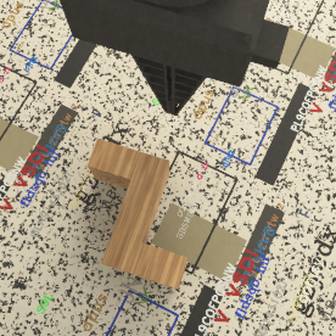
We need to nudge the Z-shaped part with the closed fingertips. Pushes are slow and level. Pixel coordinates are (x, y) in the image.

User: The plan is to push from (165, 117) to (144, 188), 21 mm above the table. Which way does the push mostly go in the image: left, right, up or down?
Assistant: down

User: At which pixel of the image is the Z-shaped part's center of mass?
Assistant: (138, 215)

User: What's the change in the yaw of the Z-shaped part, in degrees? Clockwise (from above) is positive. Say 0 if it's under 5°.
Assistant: 0
